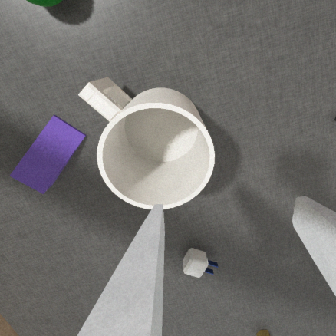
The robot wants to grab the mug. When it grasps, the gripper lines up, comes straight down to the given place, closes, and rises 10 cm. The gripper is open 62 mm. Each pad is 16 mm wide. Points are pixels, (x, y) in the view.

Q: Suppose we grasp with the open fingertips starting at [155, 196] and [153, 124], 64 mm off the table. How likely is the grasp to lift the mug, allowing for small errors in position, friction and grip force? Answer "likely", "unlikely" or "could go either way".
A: could go either way
